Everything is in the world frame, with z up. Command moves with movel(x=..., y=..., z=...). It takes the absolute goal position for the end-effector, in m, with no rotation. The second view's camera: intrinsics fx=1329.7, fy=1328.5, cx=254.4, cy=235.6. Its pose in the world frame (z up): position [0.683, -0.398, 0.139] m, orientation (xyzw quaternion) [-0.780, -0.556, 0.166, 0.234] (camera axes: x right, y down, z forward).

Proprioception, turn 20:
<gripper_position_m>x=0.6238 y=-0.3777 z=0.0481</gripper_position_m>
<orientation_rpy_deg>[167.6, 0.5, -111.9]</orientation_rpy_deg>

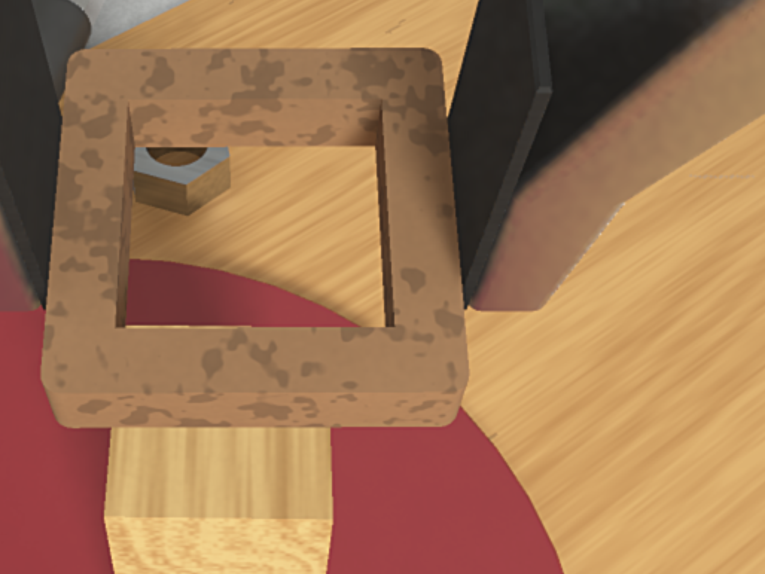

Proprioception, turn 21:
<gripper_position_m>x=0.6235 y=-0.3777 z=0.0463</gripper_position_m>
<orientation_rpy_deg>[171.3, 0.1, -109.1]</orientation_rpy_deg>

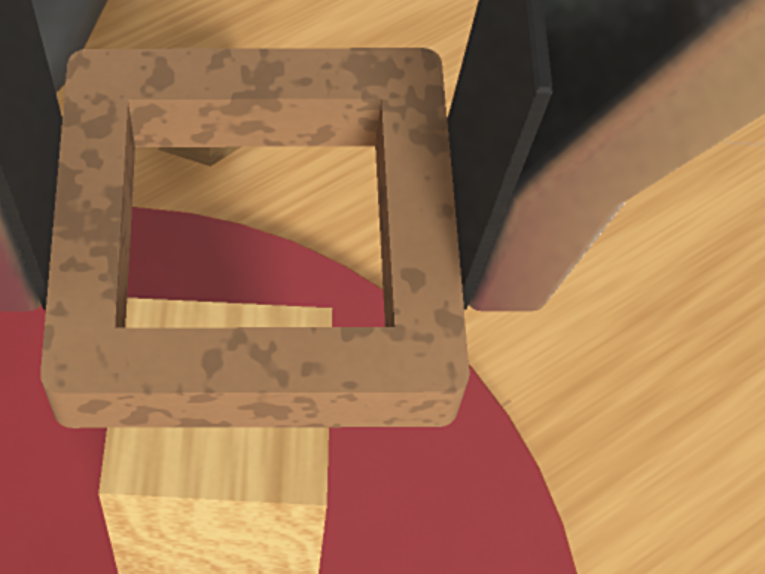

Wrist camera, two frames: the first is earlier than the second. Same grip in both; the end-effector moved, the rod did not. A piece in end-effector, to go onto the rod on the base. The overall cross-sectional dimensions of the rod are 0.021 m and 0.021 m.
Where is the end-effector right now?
x=0.6235 y=-0.3777 z=0.0463

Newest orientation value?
[171.3, 0.1, -109.1]
